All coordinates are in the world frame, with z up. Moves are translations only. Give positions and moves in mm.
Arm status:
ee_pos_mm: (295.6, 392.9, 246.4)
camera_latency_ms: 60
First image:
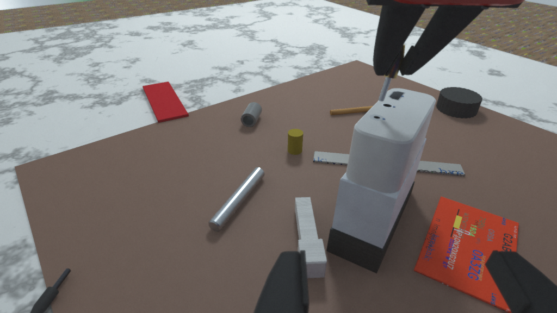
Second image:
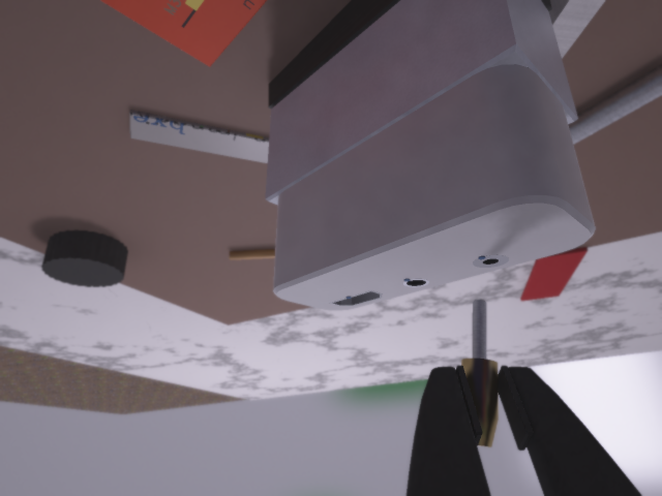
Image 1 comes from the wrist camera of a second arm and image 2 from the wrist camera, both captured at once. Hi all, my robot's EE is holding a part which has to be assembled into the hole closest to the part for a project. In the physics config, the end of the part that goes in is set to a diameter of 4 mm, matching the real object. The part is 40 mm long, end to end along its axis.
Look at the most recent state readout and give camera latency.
60 ms
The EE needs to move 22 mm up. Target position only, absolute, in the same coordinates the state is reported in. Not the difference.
(295.6, 392.9, 268.4)
